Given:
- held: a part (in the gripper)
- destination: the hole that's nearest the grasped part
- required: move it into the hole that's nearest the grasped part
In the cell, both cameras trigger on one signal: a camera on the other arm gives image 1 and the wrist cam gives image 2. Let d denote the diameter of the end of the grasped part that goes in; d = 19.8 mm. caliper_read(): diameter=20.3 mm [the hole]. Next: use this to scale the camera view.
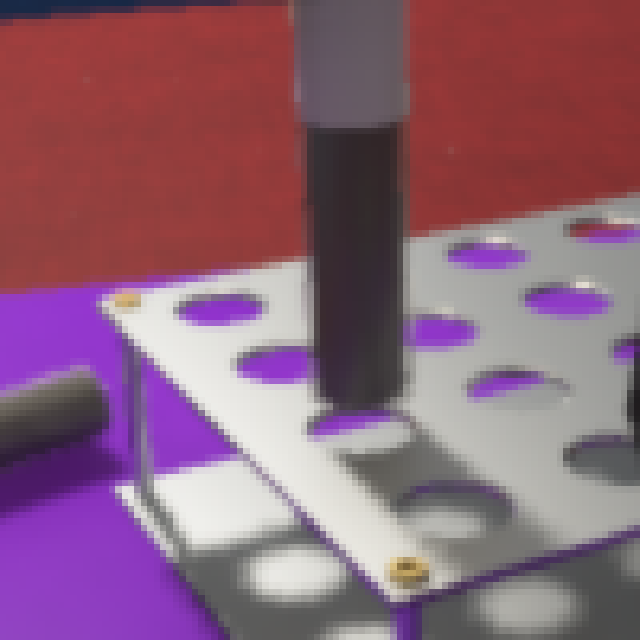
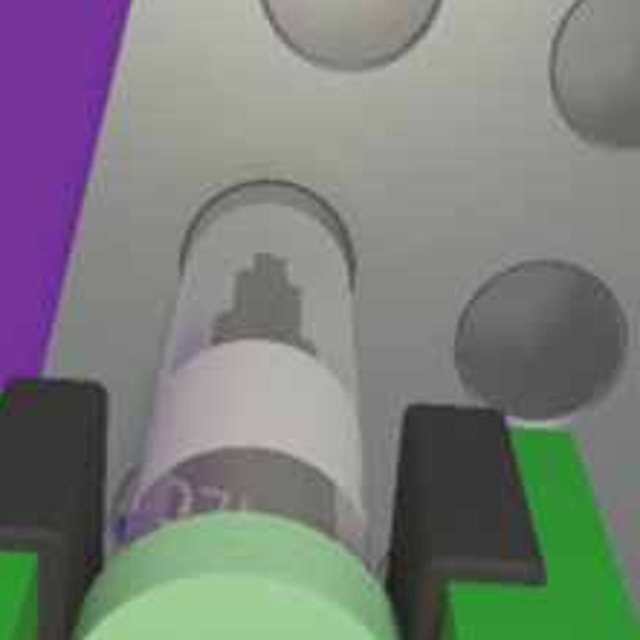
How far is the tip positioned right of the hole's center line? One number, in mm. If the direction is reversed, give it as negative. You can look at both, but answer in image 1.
0
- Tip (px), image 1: (360, 395)
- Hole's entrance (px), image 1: (361, 427)
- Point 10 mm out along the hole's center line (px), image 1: (360, 379)
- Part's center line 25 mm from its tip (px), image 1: (357, 271)
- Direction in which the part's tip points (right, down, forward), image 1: [0.04, 0.93, 0.38]
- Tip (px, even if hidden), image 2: (266, 284)
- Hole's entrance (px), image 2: (267, 268)
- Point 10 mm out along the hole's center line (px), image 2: (265, 290)
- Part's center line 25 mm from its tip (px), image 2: (261, 346)
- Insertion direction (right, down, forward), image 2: [0.02, -0.42, 0.91]
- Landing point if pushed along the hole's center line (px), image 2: (267, 269)
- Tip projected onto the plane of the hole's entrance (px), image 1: (361, 427)
